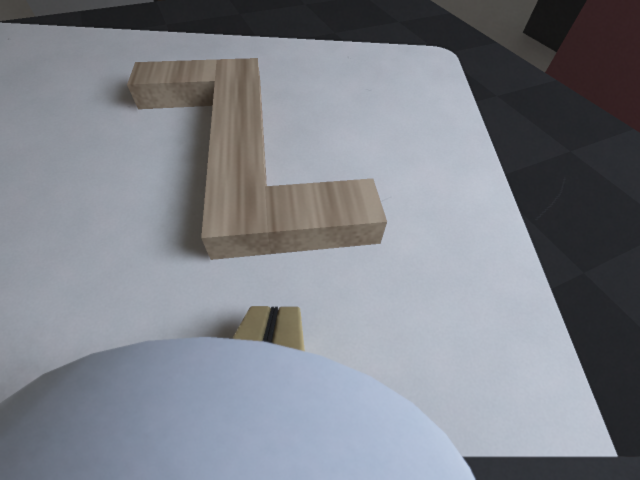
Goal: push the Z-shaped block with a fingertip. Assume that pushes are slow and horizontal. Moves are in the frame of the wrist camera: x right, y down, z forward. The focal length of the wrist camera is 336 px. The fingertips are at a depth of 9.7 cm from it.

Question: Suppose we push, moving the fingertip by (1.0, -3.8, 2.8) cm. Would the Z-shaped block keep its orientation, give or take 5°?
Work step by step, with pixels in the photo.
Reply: The push goes from (275, 325) to (312, 205).
In the photo, it goes mostly up.
The center of mass is at (238, 138).
The push's line passes right of the center of mass.
Pushing up, right of the center of mass, turns it counterclockwise.
Answer: No

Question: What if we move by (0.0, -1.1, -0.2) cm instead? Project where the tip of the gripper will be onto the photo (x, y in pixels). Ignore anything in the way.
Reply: (274, 287)

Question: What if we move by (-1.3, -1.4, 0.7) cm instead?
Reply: (237, 272)

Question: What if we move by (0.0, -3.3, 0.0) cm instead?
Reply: (275, 210)

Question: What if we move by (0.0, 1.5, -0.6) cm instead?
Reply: (272, 386)

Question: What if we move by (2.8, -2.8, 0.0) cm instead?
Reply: (372, 230)
